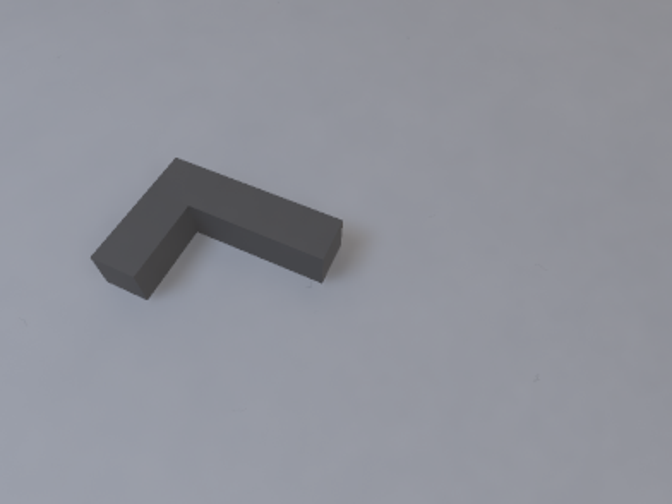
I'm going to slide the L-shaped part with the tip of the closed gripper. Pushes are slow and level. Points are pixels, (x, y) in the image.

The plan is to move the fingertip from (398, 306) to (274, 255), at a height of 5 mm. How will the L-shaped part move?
It slides along with almost no turn.
